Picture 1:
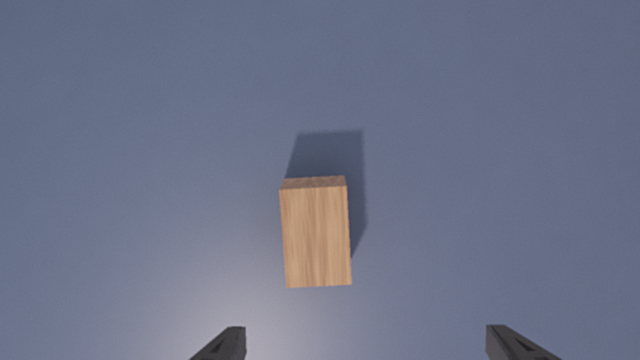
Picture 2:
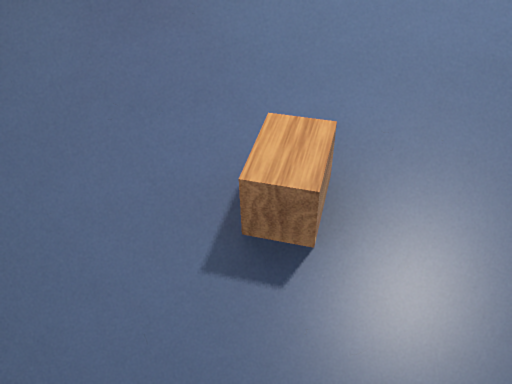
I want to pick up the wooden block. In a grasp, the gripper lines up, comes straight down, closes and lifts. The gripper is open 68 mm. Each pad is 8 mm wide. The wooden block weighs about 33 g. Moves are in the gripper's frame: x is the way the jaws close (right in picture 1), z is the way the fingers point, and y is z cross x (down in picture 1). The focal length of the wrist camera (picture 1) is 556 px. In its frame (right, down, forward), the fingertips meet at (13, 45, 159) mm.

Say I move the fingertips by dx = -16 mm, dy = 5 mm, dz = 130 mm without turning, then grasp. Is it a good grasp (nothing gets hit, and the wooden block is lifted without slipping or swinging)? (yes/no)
yes
